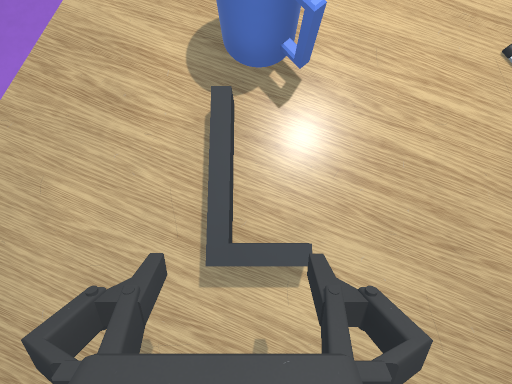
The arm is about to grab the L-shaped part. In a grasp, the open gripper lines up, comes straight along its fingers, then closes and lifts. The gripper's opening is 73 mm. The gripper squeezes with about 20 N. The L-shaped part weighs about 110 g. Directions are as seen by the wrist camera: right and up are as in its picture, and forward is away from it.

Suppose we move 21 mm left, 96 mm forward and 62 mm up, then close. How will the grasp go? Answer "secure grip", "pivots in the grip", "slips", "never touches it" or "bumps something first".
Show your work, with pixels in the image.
Open fingertips: [178, 163] and [262, 163]
Their height above the table: 21 mm
Way in: clear.
The fingers overlap it by 20 mm from their tips.
Width at the pads: 16 mm
Once gripped, the pads press on it head-on.
Weight: about 110 g
Center of mass: [235, 198]
The pads can hold that.
Answer: secure grip
